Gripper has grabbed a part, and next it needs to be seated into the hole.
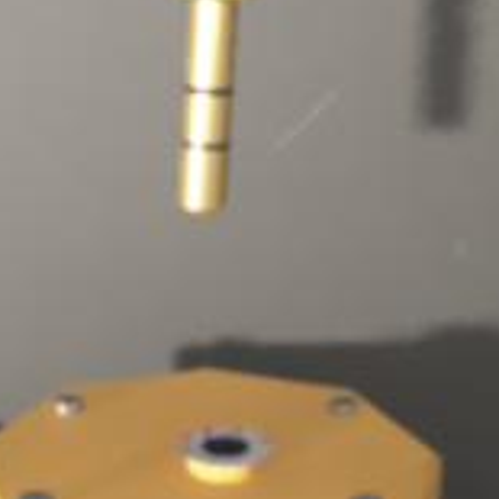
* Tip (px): (201, 210)
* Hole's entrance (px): (225, 446)
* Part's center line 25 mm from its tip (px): (213, 29)
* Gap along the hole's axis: 35.8 mm
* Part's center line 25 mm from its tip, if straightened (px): (201, 29)
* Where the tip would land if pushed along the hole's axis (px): (201, 440)
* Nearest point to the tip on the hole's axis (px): (227, 214)

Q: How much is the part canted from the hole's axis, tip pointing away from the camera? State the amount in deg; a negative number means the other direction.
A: -2
